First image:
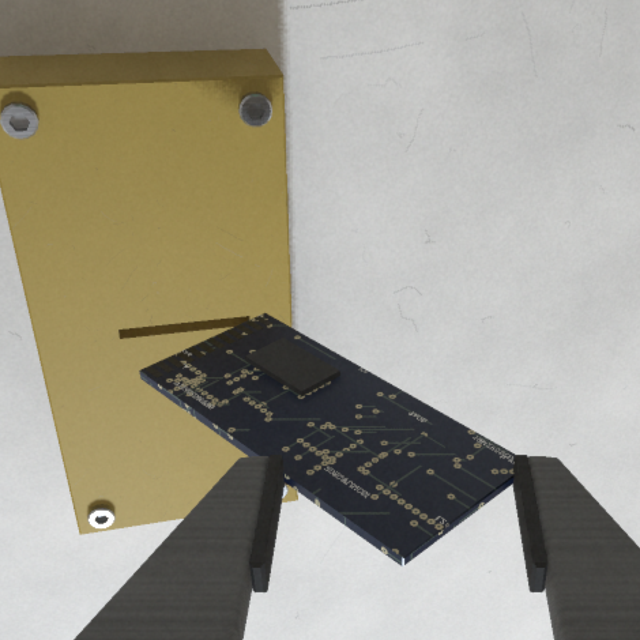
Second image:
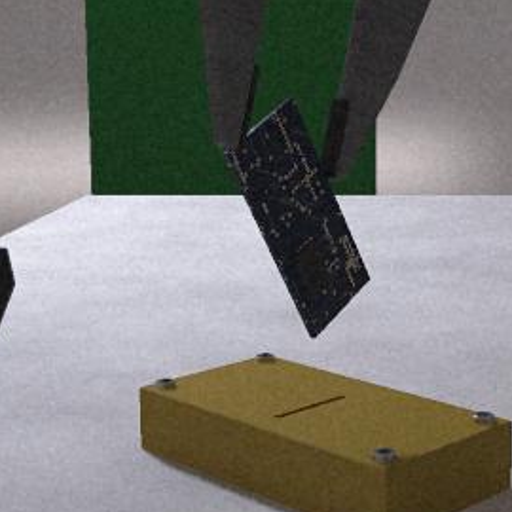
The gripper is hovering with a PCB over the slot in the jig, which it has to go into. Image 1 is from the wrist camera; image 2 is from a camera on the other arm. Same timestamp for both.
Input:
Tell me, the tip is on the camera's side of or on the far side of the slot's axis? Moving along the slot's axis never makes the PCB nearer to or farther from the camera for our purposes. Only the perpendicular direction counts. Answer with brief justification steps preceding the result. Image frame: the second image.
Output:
The second image: tip at [341, 308], slot at [311, 406]
The first image: tip at [205, 343], slot at [185, 327]
Let g be the gap along the axis, d the offset away from the second image's camera, and s the offset to the right in the second image
s ≈ 8.5 mm
In the second image it looks 25.7 mm out along the axis: 0.95 g + 0.3 d = 25.7
In the first image it looks 2.6 mm across the axis (right is positive): -0.75 d - 0.67 s = 2.6
Solving: g = 30.5 mm, d = -11.1 mm
Final answer: Camera's side
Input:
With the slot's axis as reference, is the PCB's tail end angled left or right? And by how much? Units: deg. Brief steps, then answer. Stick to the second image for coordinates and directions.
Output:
Tip at [341, 308]
50 mm back along its center line: [271, 152]
If it were straight, that would be at [340, 121]
The difference has a component of 68.4 px left
At about 3.94 px/mm, that's 68.4 / 3.94 = 17.4 mm
Its tail end leans asin(17.4 / 50) = 20° that way, so its tip points right
Final answer: Left, 20°
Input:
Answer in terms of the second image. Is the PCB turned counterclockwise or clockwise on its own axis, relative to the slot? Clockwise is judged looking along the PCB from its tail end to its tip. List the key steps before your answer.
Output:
Across its tip, its midline runs from [313, 339] to [368, 279]
Matched to the slot, that would run from [311, 338] to [370, 279]
So it's rolled about 2° counterclockwise
Final answer: Counterclockwise
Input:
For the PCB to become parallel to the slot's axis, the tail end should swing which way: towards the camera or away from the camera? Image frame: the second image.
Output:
Away
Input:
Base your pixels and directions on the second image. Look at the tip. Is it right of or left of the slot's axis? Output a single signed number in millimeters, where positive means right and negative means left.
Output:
8.5
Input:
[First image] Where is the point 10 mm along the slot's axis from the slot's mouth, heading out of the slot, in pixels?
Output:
[190, 352]
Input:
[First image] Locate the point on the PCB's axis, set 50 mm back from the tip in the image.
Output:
[425, 483]
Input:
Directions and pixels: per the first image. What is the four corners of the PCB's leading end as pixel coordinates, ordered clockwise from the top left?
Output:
[138, 370], [264, 312], [265, 320], [140, 378]
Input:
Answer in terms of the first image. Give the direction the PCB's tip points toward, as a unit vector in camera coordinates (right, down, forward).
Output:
[-0.72, -0.42, 0.55]
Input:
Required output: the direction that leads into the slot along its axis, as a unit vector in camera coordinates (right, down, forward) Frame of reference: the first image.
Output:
[-0.28, -0.57, 0.77]
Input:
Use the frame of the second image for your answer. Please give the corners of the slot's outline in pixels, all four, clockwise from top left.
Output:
[273, 416], [341, 395], [346, 397], [279, 418]
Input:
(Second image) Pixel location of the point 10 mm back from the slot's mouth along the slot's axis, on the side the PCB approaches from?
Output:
[310, 371]
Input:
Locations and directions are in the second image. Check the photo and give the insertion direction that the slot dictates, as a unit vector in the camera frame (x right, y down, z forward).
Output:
[0.00, 0.99, 0.13]
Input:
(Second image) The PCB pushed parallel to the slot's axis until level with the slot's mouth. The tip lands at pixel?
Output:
[342, 418]
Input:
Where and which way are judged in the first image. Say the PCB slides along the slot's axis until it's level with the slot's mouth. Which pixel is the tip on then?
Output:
[187, 263]
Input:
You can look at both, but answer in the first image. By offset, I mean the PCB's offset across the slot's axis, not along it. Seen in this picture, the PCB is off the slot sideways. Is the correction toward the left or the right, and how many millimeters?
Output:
Toward the left, 2.8 mm
